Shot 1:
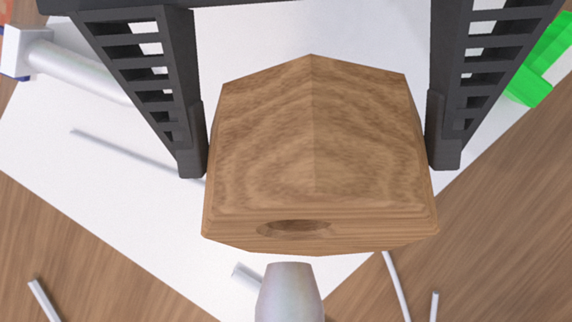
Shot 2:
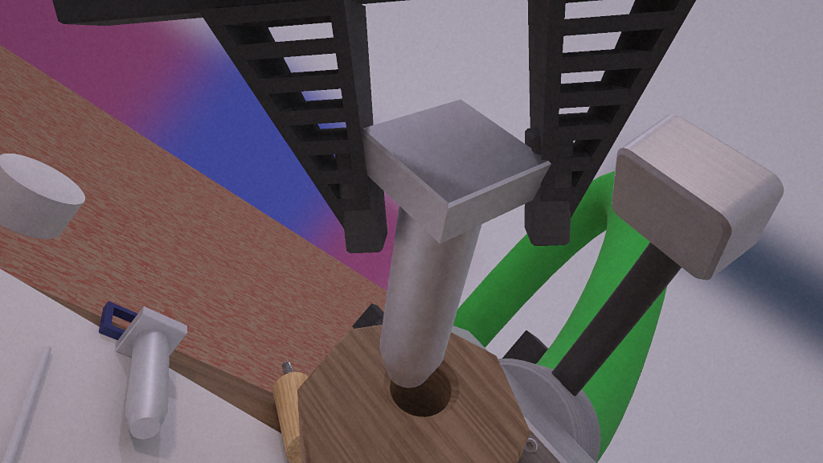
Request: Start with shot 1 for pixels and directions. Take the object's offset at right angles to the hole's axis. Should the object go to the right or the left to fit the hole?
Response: It should go to the right.
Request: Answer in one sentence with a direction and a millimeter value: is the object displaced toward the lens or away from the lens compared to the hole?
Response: It is displaced 4 mm away from the lens.
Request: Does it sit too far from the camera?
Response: Yes.
